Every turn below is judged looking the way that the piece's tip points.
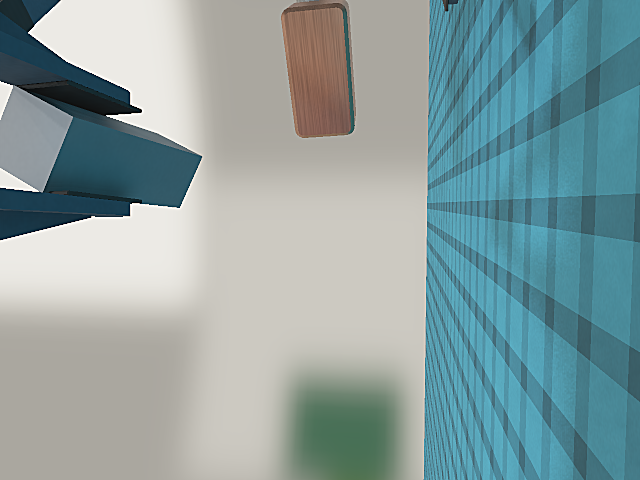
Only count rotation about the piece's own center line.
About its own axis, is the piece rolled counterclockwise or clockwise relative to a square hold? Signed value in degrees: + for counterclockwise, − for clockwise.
-27
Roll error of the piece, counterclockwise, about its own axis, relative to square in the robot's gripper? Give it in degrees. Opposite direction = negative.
-27
